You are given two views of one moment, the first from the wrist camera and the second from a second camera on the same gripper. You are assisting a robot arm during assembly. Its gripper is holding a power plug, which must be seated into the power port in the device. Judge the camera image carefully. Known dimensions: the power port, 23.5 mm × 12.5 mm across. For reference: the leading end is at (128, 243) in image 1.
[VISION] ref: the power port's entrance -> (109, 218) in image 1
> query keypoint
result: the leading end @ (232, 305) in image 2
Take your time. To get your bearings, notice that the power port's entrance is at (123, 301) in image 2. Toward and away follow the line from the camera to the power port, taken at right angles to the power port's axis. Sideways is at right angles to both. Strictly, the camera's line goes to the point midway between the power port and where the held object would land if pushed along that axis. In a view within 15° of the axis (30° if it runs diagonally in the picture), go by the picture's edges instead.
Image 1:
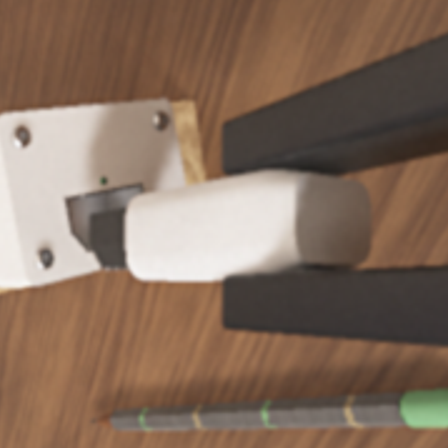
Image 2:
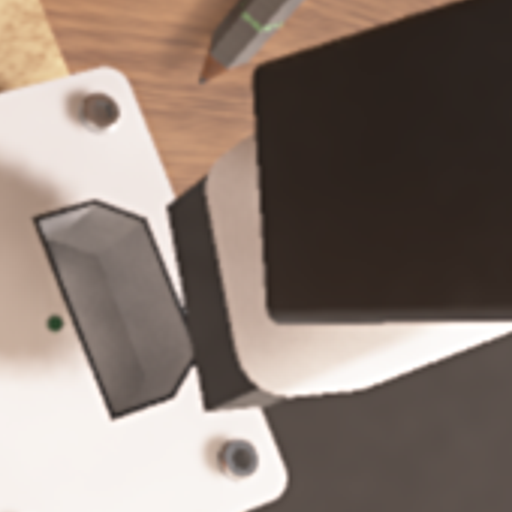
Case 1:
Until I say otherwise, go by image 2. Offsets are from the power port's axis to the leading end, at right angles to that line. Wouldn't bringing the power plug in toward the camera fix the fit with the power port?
Yes
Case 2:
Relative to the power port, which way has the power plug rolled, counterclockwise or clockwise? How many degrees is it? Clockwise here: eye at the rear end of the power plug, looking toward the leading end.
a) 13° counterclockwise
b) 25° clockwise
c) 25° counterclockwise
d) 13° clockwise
d
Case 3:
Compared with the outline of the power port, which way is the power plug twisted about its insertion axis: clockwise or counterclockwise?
It's twisted clockwise.
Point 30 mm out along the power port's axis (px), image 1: (201, 204)
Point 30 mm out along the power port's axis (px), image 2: (248, 219)
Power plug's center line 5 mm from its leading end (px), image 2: (254, 292)
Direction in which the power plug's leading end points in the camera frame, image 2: [-0.30, 0.25, 0.92]
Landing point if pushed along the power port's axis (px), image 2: (185, 331)
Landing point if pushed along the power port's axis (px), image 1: (96, 246)
